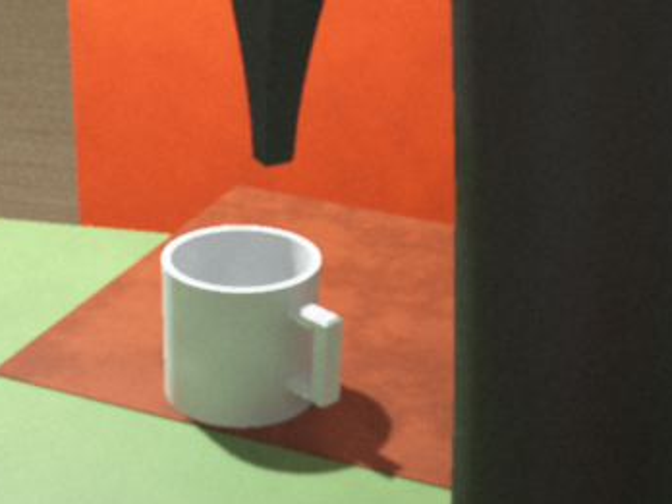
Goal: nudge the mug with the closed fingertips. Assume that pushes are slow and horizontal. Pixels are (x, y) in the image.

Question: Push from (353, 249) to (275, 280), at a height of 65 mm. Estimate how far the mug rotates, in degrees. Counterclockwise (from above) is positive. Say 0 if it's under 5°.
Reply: 0
